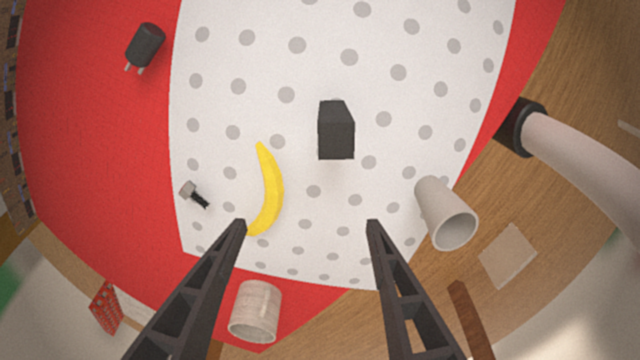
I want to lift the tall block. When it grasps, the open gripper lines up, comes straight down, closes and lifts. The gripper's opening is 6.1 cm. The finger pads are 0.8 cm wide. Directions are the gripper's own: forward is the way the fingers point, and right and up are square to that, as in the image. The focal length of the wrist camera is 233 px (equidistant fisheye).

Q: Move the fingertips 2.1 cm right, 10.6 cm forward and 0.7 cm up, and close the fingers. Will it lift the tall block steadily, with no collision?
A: Yes

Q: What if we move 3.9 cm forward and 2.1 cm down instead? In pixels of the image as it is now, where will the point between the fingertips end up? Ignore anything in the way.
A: (310, 212)

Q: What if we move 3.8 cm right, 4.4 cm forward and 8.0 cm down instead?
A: (357, 262)

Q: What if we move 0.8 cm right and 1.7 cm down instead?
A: (322, 249)

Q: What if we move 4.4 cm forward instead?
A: (309, 182)
